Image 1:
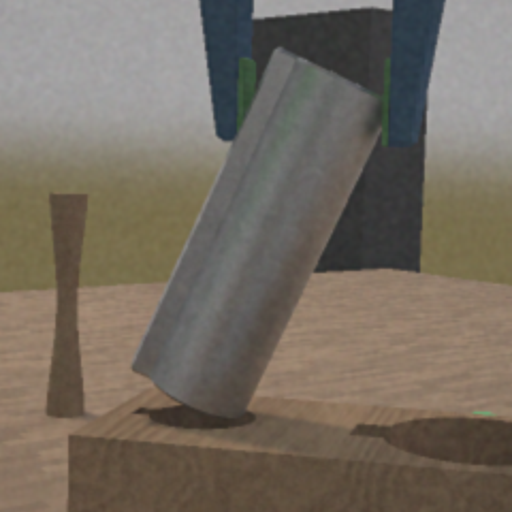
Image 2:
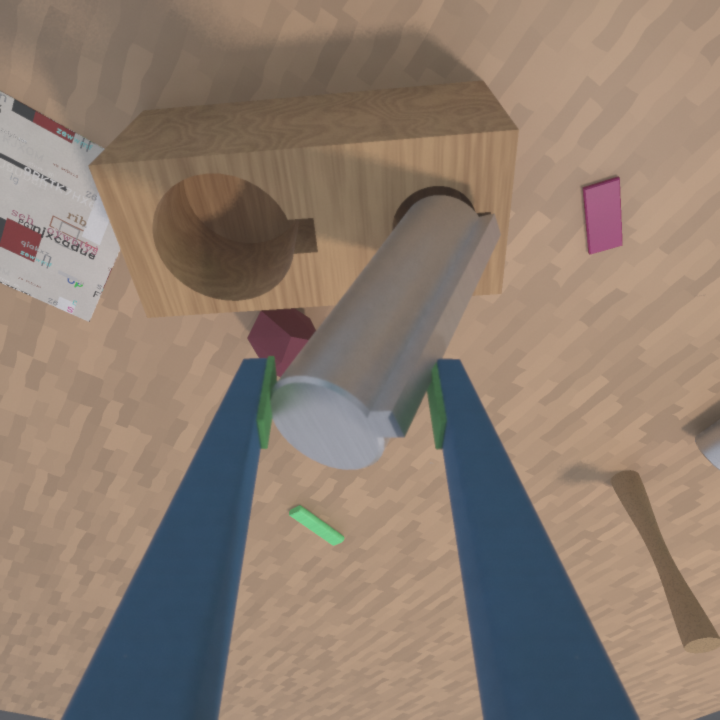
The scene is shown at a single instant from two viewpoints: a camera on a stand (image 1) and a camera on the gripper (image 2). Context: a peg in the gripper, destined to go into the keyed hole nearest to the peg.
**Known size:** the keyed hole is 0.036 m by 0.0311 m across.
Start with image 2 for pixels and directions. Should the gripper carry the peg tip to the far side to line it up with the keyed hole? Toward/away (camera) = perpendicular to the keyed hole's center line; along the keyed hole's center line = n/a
no

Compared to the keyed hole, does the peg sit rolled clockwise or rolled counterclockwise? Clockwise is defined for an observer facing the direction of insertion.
counterclockwise

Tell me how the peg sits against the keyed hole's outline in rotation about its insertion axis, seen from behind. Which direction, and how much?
Counterclockwise, 20 degrees

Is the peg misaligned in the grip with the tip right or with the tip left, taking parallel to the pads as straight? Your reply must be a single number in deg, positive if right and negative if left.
+24
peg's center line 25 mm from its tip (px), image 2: [421, 269]
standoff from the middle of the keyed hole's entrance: 6.4 mm
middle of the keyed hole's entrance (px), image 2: [434, 226]

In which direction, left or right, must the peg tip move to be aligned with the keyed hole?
left

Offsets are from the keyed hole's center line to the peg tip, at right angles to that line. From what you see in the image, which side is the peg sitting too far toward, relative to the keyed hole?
The right
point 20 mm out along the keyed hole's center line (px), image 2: [440, 253]
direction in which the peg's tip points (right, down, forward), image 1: [-0.43, 0.89, 0.16]
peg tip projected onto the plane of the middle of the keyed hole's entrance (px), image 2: [441, 226]
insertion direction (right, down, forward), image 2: [0.00, -0.64, 0.77]
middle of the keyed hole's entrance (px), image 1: [202, 416]
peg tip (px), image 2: [443, 234]
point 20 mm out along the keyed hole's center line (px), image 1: [204, 347]
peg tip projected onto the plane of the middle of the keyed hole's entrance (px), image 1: [194, 415]
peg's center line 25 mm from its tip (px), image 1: [231, 317]
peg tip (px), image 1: [195, 393]

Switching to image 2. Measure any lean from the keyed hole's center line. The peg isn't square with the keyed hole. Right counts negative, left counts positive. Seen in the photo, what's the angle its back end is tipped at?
23°

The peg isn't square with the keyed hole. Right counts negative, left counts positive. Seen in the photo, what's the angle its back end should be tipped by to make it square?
-23°
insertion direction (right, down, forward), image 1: [-0.03, 1.00, 0.09]
